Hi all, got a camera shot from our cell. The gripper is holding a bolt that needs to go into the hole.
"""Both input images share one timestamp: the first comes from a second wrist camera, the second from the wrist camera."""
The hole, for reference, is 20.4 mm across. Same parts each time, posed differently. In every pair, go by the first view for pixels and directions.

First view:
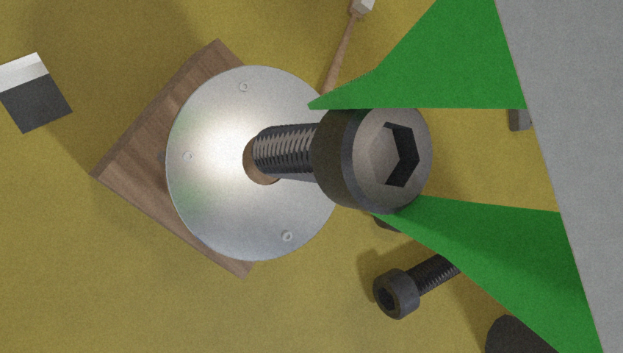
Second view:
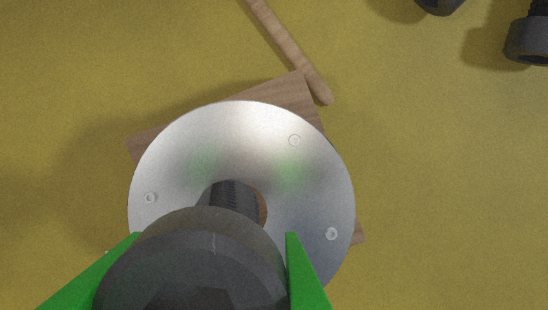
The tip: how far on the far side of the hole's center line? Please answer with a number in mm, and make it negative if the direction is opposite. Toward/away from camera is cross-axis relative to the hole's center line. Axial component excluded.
1.2

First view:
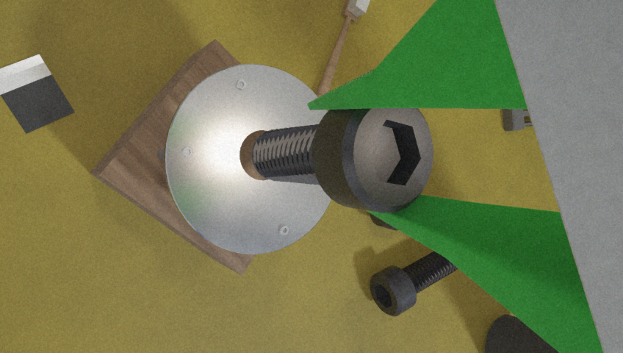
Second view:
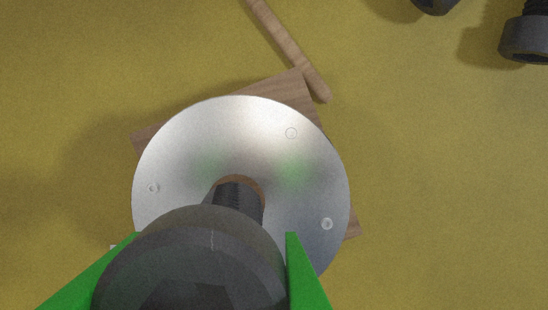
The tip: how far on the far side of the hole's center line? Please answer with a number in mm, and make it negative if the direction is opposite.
0.0

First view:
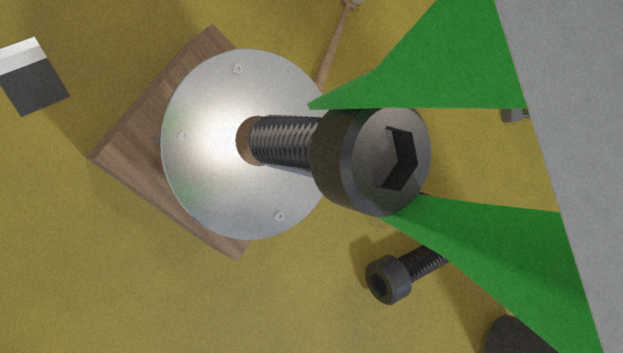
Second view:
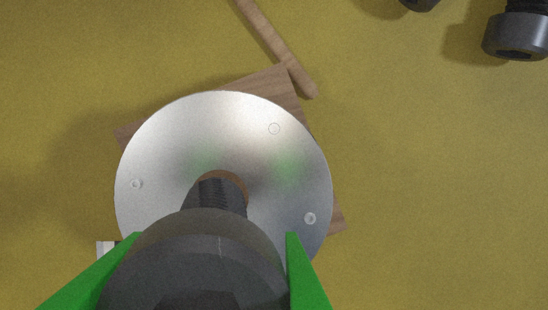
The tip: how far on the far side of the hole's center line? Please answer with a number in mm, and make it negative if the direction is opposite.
0.0

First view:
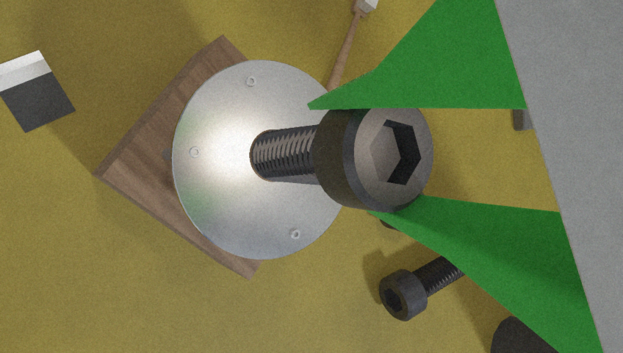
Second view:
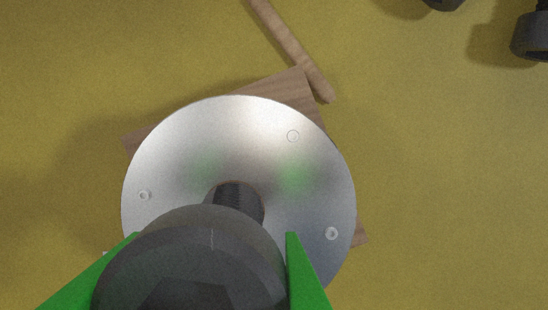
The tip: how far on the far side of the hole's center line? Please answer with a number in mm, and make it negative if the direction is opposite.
0.1
